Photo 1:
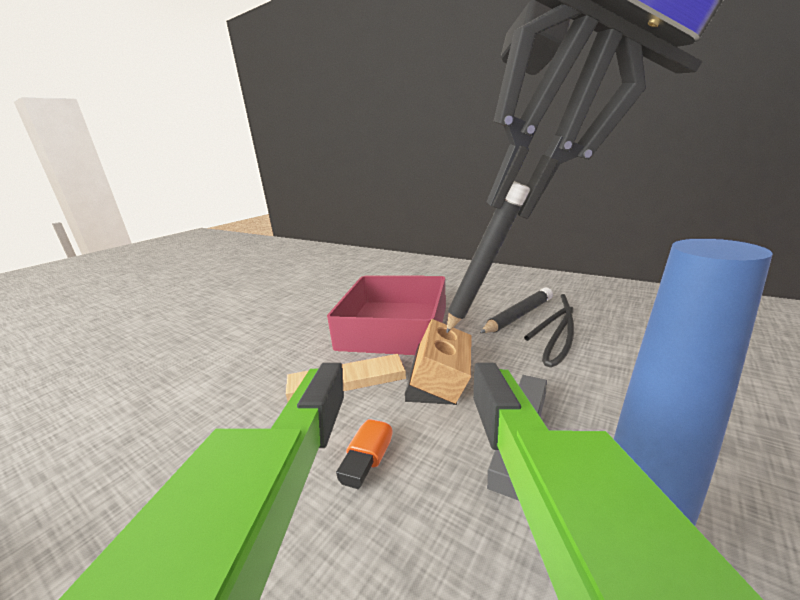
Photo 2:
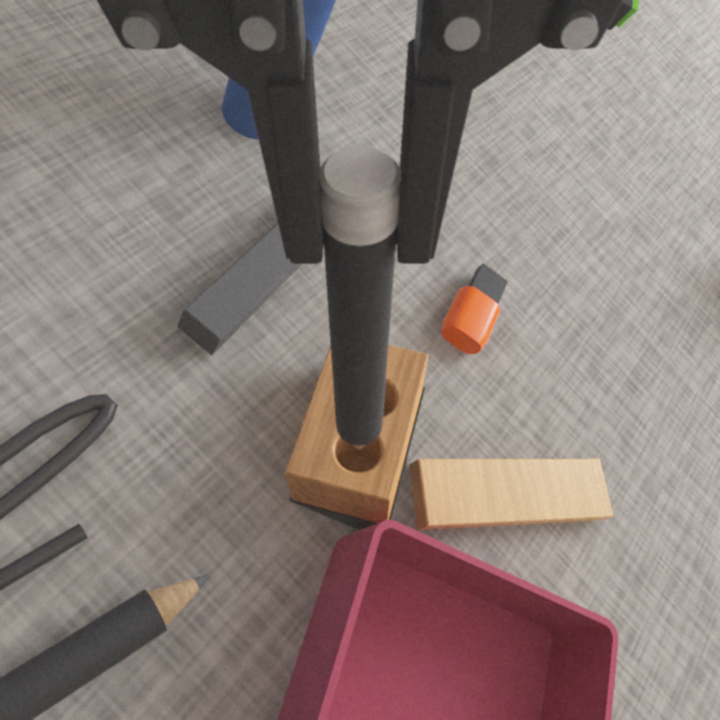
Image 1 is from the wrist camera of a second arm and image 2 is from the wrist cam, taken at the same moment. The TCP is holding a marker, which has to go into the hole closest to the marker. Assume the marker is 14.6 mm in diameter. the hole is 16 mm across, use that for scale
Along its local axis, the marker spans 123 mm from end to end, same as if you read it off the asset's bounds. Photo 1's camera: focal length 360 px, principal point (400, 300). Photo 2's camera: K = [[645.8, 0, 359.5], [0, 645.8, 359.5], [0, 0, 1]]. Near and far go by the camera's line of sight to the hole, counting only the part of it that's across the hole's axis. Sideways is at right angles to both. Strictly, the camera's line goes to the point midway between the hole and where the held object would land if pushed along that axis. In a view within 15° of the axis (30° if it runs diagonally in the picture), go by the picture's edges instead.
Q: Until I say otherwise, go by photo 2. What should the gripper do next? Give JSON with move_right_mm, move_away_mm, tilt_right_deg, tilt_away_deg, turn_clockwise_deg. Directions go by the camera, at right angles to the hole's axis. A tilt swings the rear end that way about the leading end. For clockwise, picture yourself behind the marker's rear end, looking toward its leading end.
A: {"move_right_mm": -0.3, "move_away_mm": 0.0, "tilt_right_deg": 0, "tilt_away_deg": 0, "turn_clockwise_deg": 0}
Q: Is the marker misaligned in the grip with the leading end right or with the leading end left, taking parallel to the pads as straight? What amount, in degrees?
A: 0°
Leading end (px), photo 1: (447, 332)
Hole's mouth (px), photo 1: (446, 333)
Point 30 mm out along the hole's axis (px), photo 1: (462, 302)
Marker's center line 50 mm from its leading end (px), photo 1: (473, 279)
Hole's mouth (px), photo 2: (358, 449)
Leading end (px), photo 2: (359, 447)
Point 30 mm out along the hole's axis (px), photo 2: (358, 410)
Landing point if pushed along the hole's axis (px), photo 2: (359, 449)
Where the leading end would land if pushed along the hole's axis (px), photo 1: (446, 333)
